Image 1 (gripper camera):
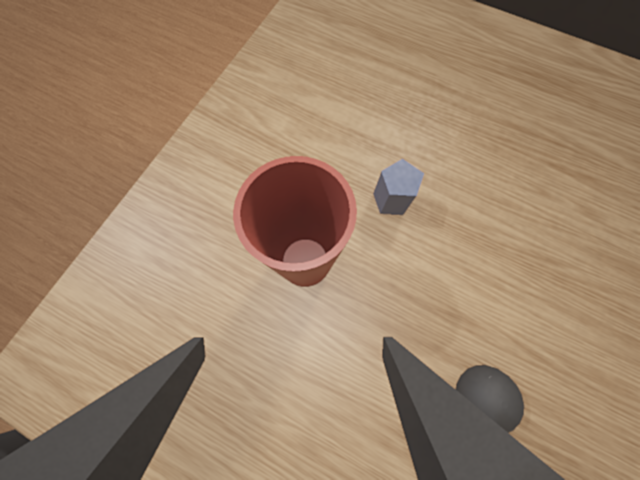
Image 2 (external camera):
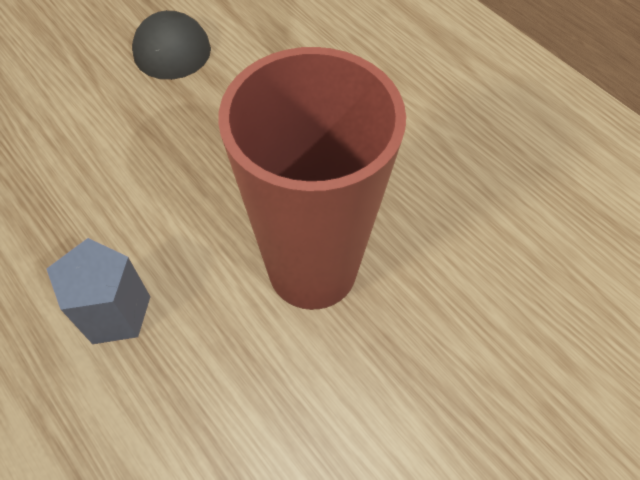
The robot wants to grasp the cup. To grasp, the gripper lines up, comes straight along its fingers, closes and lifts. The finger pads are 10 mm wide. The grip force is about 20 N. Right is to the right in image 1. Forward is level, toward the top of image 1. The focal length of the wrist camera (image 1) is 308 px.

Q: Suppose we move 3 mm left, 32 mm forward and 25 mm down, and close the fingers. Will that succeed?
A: No.

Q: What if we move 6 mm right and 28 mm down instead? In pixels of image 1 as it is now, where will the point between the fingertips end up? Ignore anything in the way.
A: (311, 344)

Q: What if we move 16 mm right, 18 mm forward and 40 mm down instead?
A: (331, 307)

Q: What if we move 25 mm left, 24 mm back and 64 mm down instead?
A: (256, 389)

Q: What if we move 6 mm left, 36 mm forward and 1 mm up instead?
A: (281, 253)
